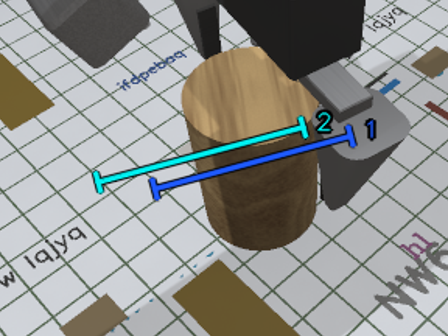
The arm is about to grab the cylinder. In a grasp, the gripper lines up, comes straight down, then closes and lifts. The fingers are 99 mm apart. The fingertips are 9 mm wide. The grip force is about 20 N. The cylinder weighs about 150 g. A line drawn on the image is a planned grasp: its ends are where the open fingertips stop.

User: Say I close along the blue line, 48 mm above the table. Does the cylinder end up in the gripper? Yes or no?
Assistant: Yes
